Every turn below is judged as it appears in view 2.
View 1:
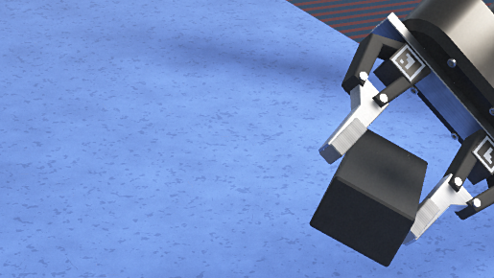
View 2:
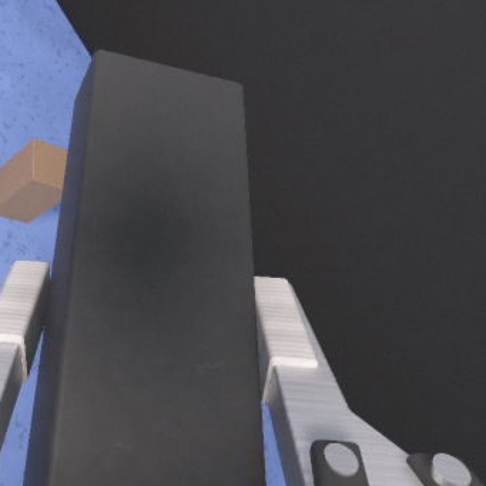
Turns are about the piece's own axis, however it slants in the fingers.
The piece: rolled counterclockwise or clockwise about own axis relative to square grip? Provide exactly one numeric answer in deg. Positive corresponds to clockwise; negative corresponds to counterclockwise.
19.3

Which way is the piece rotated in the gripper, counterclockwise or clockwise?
clockwise
